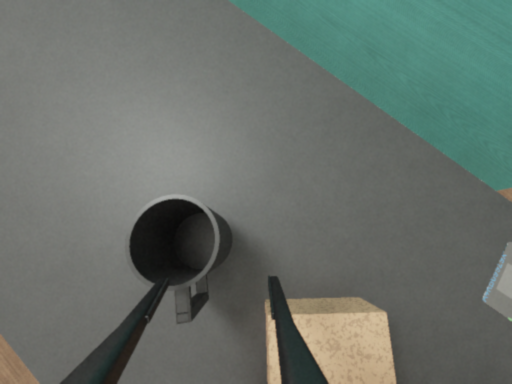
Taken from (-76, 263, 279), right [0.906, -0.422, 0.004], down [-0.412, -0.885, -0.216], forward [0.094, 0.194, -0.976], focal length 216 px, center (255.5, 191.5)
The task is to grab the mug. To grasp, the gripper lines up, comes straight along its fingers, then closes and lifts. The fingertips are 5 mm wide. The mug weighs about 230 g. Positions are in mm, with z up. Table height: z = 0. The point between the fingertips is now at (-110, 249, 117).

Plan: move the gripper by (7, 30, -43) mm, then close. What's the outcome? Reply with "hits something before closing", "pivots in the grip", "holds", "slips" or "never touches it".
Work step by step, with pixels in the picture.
Open fingertips: (183, 237) and (258, 235)
Their height above the table: 75 mm
Way in: clear.
The fingers overlap it by 32 mm from their tips.
Width at the pads: 6 mm
Once gripped, the pads press on it about 10° from head-on.
Weight: about 230 g
Center of mass: (193, 246)
The pads can hold that.
Answer: holds
